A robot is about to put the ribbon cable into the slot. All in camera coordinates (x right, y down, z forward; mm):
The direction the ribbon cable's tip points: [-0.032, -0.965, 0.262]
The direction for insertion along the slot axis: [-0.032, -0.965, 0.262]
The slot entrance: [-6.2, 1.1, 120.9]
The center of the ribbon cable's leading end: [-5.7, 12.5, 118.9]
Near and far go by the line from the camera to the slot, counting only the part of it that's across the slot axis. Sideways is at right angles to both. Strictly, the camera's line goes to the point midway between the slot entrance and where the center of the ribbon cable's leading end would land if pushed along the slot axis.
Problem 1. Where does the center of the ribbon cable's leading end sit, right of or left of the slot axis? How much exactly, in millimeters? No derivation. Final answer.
0 mm

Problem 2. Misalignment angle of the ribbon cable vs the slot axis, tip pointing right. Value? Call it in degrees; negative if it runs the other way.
0

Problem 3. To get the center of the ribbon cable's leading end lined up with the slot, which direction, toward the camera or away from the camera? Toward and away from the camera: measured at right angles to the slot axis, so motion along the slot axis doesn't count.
toward
